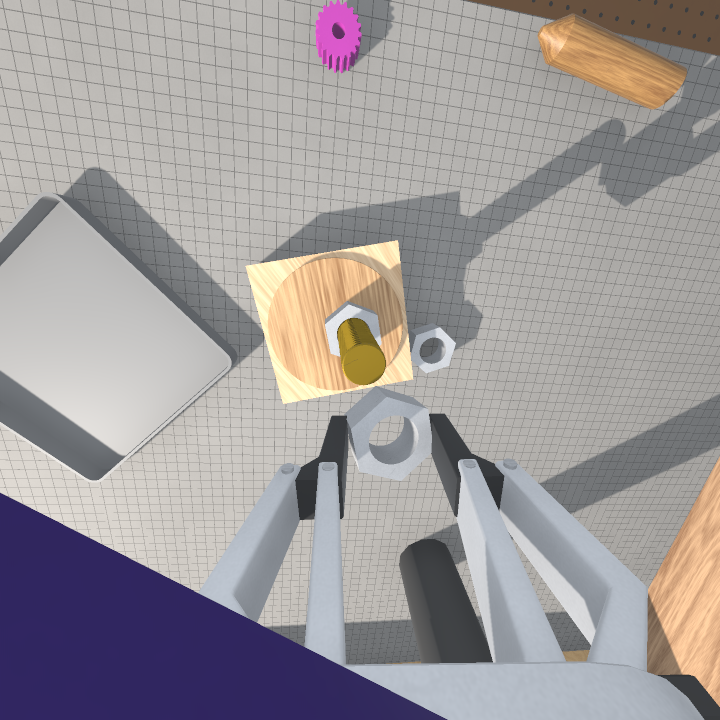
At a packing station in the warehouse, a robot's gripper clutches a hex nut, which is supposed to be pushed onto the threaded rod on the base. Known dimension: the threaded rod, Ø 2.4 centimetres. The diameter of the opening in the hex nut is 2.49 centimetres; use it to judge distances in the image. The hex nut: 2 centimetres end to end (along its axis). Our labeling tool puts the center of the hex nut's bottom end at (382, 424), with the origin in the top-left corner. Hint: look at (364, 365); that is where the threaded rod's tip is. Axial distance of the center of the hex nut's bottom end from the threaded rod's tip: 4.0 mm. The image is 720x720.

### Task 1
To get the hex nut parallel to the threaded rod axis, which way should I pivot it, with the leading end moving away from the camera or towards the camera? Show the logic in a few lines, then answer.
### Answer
Leading end at (382, 424)
20 mm back along its center line: (393, 439)
If it were straight, that would be at (389, 445)
The difference has a component of 3.7 px towards the camera
At about 1.76 px/mm, that's 3.7 / 1.76 = 2.1 mm
Its tail end leans asin(2.1 / 20) = 6° that way, so its leading end points away from the camera
=> Towards
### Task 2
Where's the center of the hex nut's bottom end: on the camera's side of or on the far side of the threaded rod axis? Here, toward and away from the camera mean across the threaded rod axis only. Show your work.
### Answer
Leading end at (382, 424), threaded rod at (364, 365)
Gap along the axis ≈ 4.0 mm
Pushed straight on, it lands at (381, 420)
Its miss has a component of 57.7 px away from the camera
Scale that way ≈ 1.68 px/mm
Offset = 57.7 / 1.68 = 34.3 mm
=> Far side
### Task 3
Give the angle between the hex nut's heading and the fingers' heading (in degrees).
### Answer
14 degrees
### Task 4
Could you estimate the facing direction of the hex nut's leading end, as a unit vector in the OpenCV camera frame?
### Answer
[-0.21, -0.17, 0.96]
